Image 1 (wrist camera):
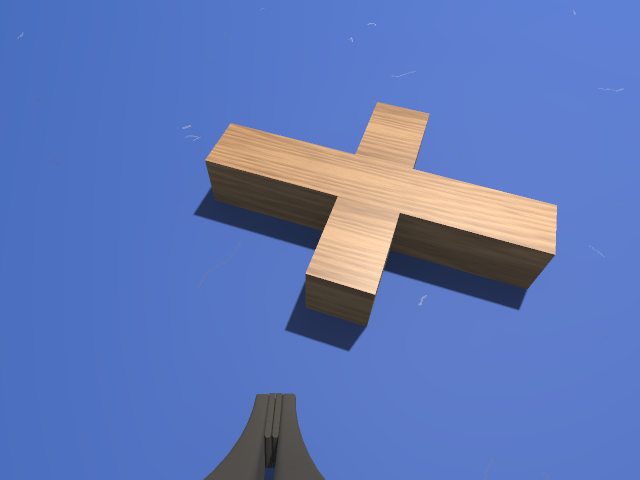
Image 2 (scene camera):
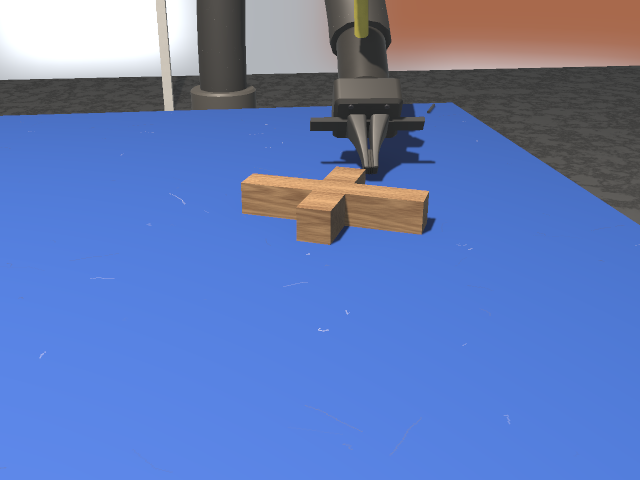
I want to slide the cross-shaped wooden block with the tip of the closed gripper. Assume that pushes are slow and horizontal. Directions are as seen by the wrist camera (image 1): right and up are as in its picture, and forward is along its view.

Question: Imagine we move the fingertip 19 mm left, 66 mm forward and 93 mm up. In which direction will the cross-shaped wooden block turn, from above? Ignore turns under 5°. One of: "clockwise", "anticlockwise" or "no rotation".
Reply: clockwise

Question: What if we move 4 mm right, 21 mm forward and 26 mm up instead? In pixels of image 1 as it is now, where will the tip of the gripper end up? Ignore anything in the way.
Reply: (290, 319)

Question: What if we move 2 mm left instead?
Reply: (270, 407)

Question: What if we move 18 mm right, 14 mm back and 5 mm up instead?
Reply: (332, 408)
